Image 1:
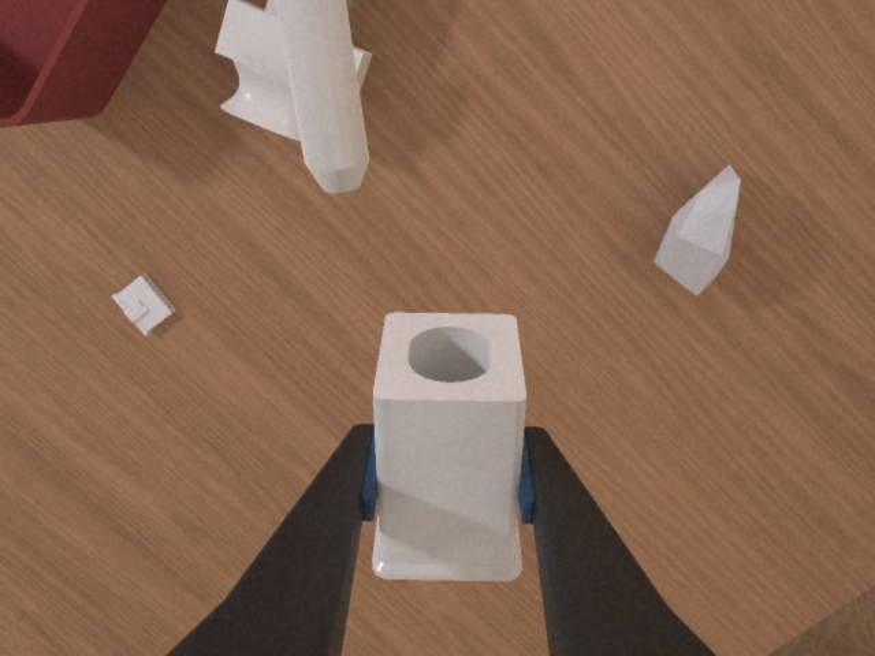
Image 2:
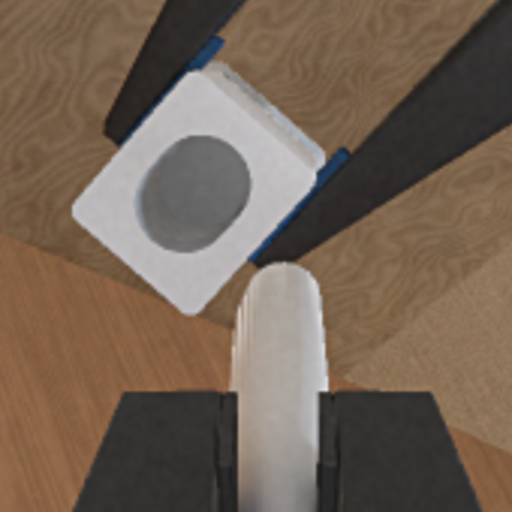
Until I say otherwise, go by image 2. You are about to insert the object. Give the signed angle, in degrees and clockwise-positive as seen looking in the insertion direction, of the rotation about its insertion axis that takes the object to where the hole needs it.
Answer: +20°
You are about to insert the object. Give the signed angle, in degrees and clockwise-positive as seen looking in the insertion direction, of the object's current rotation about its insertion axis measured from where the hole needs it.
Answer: -20°
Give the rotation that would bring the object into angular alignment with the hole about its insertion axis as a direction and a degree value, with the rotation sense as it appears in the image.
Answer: clockwise 20 deg
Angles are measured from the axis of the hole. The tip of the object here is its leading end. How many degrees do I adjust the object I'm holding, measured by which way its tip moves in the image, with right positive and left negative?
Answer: 2°
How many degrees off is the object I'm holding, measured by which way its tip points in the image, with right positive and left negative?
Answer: -2°
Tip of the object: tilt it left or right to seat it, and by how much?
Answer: Right by 2°
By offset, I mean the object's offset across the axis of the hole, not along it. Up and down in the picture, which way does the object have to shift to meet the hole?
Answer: Up
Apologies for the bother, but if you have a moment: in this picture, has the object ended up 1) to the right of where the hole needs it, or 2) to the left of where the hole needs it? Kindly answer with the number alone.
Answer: 1
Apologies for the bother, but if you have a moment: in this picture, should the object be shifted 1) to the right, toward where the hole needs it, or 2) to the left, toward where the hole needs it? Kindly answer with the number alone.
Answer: 2
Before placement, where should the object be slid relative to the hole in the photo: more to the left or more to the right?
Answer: It should be slid more to the left.
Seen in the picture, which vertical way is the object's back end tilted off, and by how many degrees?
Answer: Down, 8°
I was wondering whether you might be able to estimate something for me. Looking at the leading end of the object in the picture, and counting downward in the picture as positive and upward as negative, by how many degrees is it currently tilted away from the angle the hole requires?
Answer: -8°
